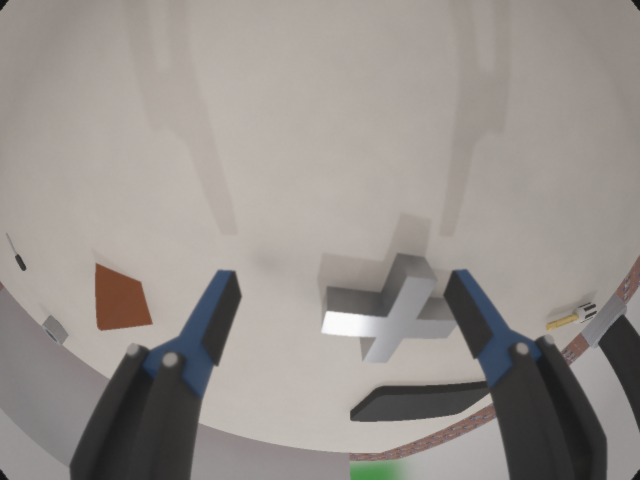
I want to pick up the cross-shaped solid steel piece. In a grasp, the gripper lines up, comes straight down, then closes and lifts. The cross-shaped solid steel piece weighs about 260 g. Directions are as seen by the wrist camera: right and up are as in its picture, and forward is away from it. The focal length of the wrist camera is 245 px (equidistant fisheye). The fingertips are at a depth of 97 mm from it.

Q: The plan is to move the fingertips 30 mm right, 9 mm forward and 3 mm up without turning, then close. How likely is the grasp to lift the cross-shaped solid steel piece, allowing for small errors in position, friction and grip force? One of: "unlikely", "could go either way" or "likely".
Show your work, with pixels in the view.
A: Open fingertips: (311, 276) and (487, 271)
Their height above the table: 9 mm
Way in: clear.
The fingers overlap it by 9 mm from their tips.
Width at the pads: 16 mm
Once gripped, the pads press on it head-on.
Weight: about 260 g
Center of mass: (392, 315), 28 mm horizontally from the middle of where it's gripped
The pads can hold that.
Answer: likely

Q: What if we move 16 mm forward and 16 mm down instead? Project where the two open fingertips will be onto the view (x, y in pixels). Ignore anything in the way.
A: (251, 309) and (429, 307)

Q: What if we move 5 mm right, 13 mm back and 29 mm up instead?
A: (240, 211) and (473, 214)

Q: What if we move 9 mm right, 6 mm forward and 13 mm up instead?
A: (263, 252) and (458, 252)

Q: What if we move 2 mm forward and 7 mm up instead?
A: (240, 267) and (445, 267)
